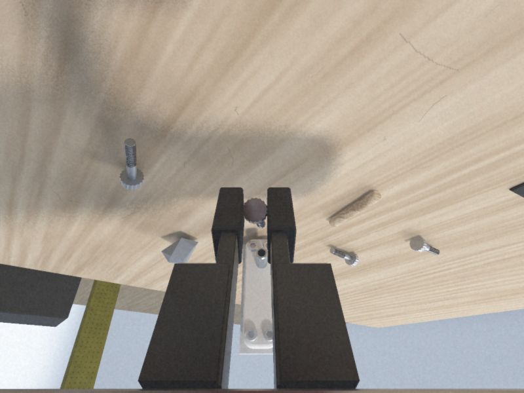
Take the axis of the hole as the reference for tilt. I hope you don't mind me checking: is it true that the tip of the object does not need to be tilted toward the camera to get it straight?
No

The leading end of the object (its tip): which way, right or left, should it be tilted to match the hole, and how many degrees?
Left, 5.5°

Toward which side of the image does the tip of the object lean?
Right

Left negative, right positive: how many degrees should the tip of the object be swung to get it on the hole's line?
-5.5°
